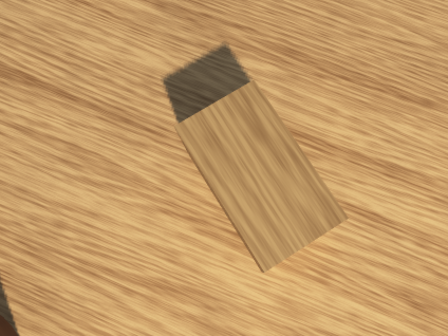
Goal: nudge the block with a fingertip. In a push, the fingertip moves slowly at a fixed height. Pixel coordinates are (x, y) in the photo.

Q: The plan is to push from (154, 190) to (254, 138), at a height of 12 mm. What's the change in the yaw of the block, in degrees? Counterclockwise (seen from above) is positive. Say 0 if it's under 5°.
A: -46
